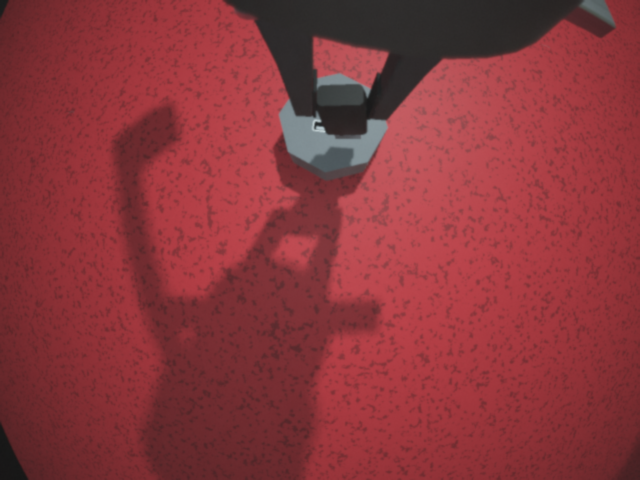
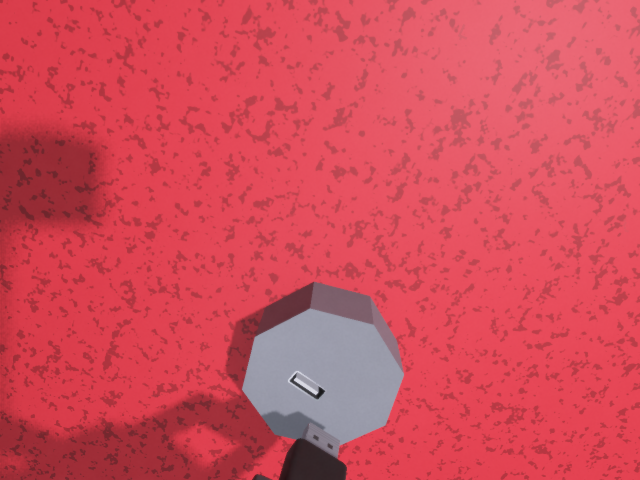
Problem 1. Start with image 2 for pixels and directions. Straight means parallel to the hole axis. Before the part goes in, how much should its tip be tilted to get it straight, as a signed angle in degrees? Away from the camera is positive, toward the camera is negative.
-3.4°
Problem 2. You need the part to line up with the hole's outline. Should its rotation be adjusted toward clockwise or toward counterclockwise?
It should be adjusted toward clockwise.
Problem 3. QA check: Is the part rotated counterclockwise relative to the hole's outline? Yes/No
Yes
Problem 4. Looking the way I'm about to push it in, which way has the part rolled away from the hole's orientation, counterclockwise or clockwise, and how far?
Counterclockwise, 6.7°.
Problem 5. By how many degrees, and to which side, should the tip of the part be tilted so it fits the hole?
5.5° to the left
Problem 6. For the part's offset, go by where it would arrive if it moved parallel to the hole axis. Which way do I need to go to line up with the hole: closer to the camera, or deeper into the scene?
Closer to the camera.
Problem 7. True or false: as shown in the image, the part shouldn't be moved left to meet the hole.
False
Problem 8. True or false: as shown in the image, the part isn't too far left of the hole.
True
